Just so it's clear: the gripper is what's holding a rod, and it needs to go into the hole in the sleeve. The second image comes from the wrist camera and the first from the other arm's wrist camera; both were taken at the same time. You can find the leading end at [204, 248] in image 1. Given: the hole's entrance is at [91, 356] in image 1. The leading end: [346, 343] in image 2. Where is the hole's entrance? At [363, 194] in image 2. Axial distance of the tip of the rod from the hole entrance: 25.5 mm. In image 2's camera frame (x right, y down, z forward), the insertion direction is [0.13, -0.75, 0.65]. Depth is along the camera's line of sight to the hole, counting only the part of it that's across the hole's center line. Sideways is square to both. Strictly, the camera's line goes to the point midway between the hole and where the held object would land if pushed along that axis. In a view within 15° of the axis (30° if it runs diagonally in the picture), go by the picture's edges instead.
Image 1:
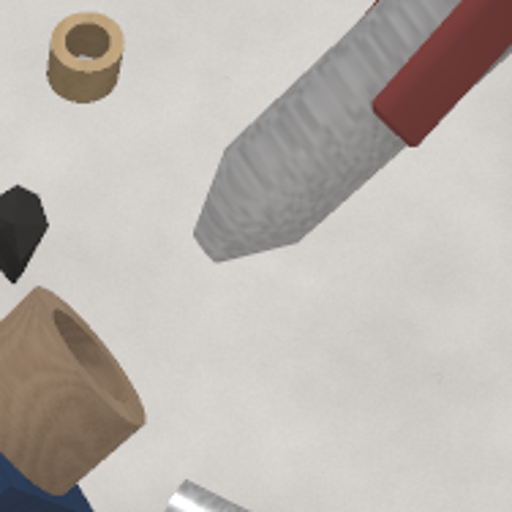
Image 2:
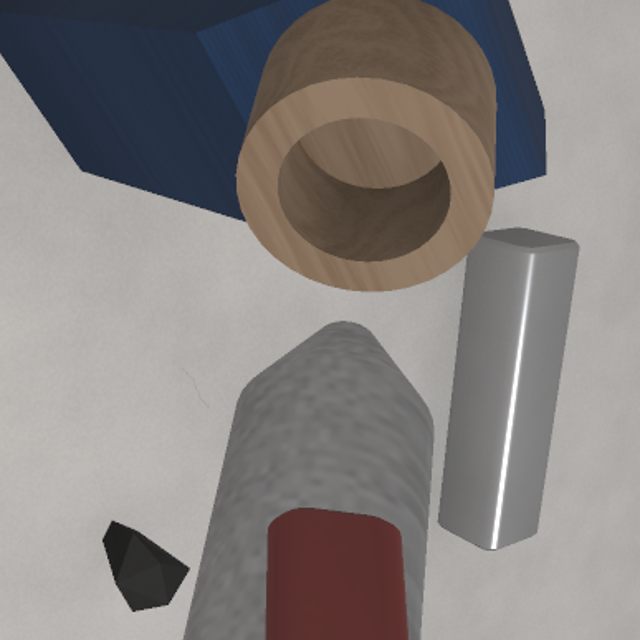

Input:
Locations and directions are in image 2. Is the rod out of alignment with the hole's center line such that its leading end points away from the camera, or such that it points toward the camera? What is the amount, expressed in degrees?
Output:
toward, 0.1°

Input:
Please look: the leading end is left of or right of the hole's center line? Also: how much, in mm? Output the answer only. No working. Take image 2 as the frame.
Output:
right, 0.6 mm

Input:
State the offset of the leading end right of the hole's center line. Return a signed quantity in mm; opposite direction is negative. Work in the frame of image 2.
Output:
0.6
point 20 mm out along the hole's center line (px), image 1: [180, 274]
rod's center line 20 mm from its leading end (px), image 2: [323, 494]
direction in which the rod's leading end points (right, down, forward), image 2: [0.13, -0.75, 0.65]
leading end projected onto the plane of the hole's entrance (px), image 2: [368, 195]
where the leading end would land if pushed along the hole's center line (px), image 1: [88, 354]

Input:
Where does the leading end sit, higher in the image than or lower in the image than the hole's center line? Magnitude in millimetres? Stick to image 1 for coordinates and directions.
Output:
higher, 0.5 mm
